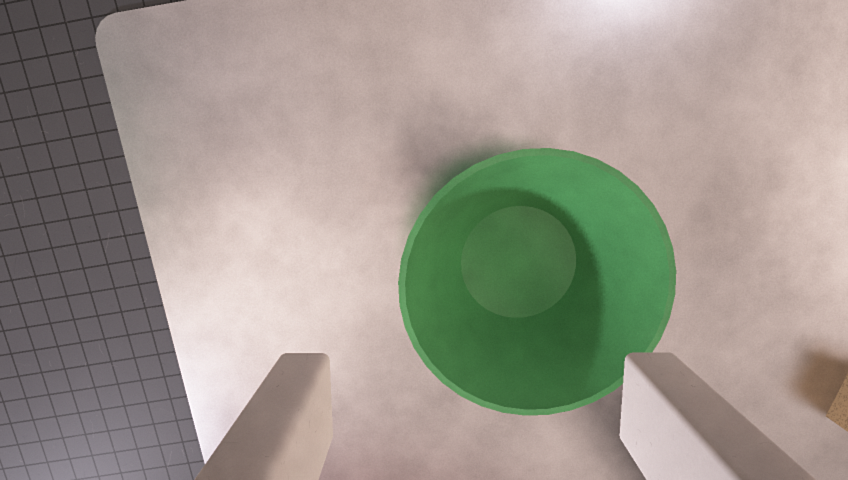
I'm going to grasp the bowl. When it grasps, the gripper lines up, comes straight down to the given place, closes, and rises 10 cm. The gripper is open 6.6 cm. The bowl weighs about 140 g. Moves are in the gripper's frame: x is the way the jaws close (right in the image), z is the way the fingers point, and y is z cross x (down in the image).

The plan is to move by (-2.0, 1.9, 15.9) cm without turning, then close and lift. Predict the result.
It swings in the fingers, since they grip too far from its center of mass.
